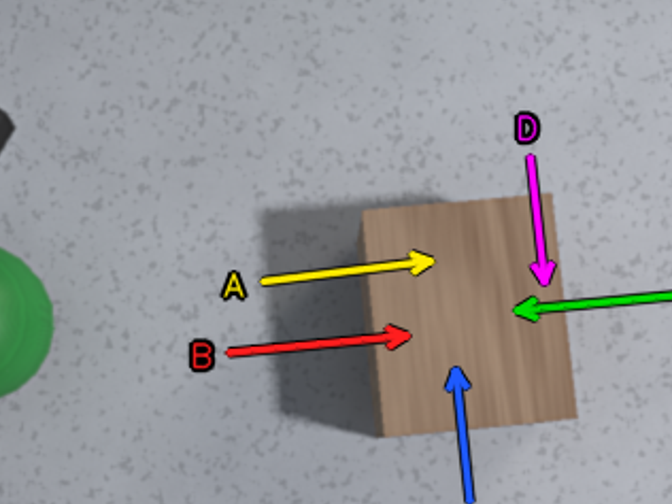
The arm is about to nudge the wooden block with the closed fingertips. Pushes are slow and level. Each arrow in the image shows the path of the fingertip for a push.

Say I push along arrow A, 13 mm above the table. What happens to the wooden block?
It slides, and turns clockwise by about 40° (seen from above).

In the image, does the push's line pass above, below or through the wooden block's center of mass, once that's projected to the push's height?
Above it

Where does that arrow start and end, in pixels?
From [263, 281] to [430, 261]
